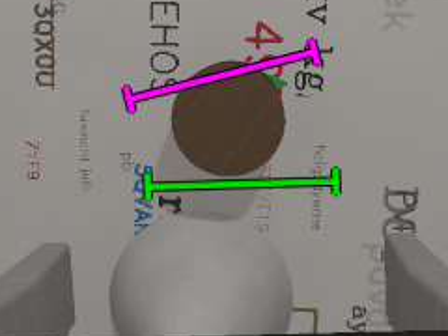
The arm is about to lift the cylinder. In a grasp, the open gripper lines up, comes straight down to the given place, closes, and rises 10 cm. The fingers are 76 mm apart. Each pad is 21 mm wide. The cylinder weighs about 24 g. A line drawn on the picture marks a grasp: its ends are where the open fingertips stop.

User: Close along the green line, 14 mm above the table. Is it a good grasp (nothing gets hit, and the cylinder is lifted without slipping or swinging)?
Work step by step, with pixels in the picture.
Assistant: Open fingertips: (147, 187) and (335, 181)
Way in: clear.
The fingers overlap it by 14 mm from their tips.
They only catch its edge, so the first finger pushes it aside.
Answer: No.
